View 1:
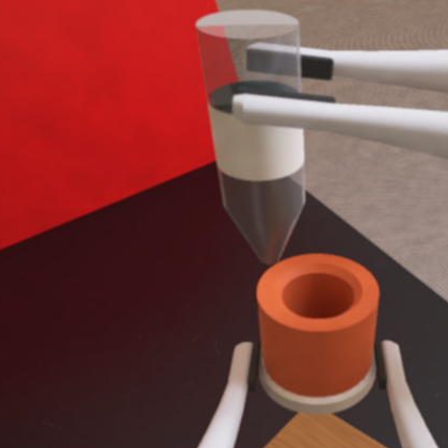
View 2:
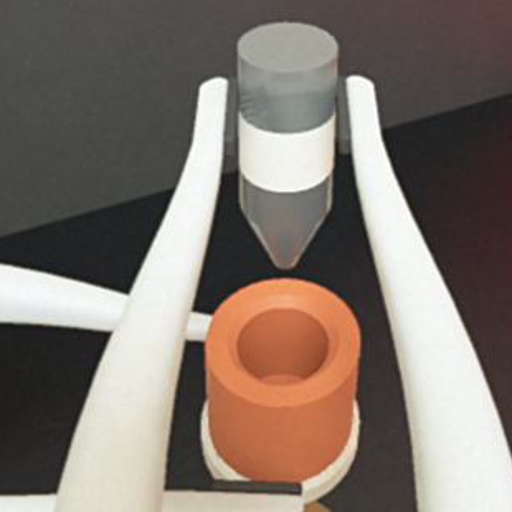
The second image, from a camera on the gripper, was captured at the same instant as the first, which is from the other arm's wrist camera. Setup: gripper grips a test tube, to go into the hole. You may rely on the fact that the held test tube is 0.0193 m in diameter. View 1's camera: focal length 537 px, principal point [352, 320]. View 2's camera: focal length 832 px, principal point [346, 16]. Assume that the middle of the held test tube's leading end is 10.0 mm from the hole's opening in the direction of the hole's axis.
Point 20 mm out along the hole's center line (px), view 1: [319, 227]
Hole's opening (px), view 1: [318, 289]
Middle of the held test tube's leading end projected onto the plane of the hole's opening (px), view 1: [271, 288]
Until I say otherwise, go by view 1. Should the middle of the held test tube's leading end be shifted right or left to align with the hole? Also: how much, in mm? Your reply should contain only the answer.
12.6 mm right
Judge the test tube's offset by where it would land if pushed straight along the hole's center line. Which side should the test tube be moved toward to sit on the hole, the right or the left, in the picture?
right
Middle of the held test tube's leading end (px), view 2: [285, 260]
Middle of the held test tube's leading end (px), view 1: [270, 258]
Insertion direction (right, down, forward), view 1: [-0.05, 0.74, 0.67]
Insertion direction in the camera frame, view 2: [-0.06, 0.87, 0.48]
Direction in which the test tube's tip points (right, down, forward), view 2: [-0.04, 0.88, 0.46]
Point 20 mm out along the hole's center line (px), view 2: [285, 270]
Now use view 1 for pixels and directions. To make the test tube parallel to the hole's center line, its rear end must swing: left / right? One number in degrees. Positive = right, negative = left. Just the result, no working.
1.3
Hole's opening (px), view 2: [283, 337]
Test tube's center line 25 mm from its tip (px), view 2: [286, 171]
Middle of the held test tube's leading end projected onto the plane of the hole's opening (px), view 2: [284, 292]
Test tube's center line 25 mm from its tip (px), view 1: [261, 170]
